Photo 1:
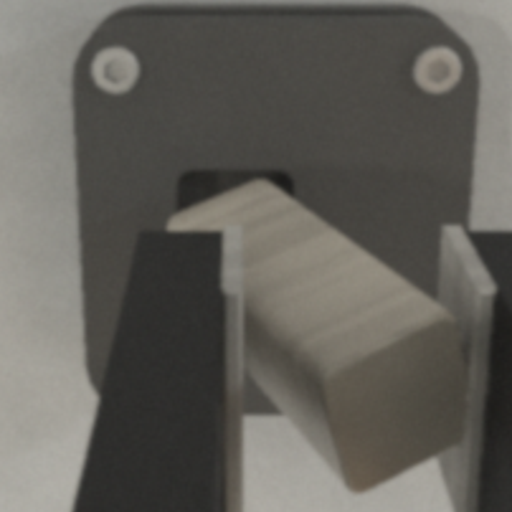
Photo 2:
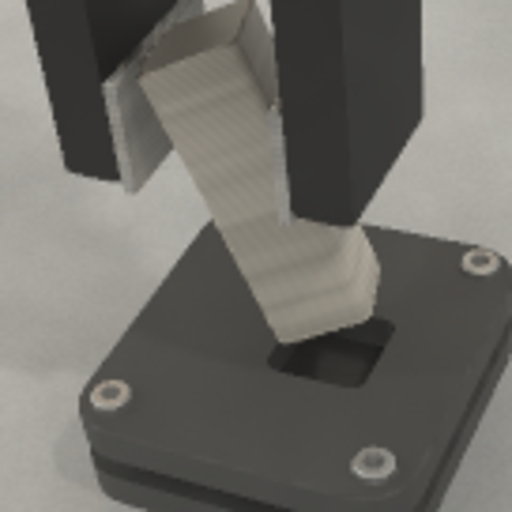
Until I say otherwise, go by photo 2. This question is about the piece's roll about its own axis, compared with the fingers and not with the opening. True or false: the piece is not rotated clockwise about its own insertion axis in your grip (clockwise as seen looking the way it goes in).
True
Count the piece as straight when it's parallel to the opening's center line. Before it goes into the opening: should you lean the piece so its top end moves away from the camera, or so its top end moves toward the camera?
toward
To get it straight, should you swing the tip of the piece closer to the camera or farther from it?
farther
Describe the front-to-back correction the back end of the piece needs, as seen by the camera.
Leaning toward the camera
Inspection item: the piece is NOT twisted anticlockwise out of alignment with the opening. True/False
False
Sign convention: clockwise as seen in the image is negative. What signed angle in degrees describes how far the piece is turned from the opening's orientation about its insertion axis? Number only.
17
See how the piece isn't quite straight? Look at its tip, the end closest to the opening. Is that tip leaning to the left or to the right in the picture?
Right
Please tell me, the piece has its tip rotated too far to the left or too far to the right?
Too far to the right.
